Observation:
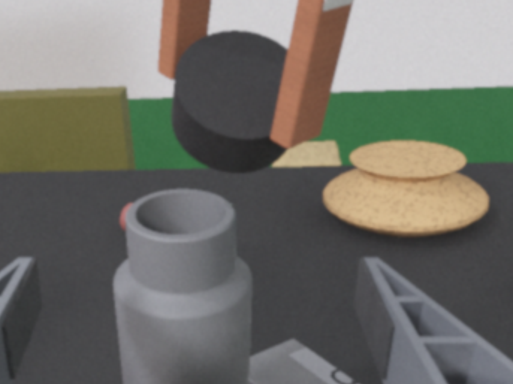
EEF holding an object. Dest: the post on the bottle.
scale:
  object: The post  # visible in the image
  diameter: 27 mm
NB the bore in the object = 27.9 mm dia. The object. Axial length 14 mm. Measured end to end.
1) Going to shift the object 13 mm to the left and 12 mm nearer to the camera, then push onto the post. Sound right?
No. Swing the object's back end 6.3° to the left and 33.5° further from the camera, pivoting on its leading end. Then make that move, and guide it straight on.
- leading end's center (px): [233, 120]
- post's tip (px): [180, 212]
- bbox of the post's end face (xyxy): [127, 189, 233, 238]
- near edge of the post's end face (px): [178, 238]
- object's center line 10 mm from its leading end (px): [239, 94]
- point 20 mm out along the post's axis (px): [177, 134]
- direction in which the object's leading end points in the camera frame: [-0.09, 0.40, 0.91]
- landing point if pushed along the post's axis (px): [232, 189]
